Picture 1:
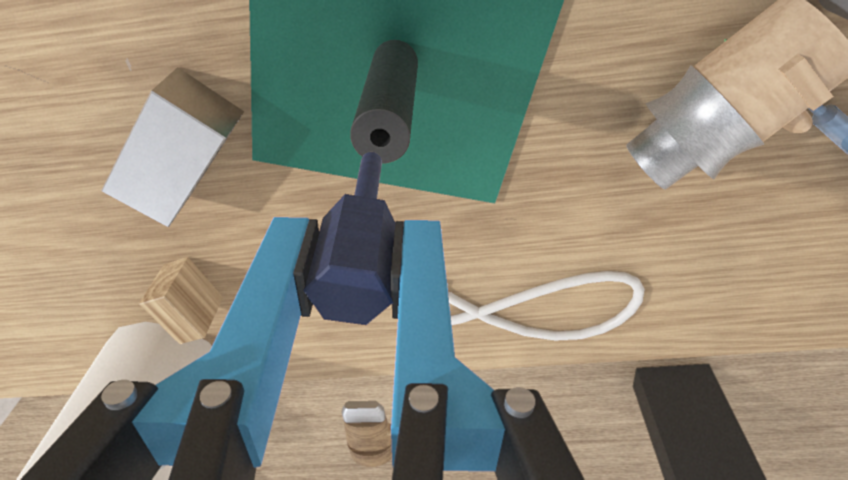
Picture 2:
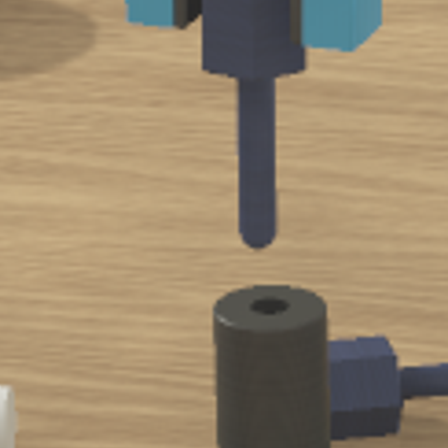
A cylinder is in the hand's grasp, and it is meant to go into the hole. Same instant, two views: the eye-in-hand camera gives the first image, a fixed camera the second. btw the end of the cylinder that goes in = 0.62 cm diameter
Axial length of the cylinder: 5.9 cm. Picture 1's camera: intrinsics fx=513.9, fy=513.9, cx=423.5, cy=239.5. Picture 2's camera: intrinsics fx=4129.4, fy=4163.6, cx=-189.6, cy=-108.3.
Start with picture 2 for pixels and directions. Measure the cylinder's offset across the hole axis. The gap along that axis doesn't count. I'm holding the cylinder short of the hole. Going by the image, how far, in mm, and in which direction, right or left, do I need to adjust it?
1.6 mm, right
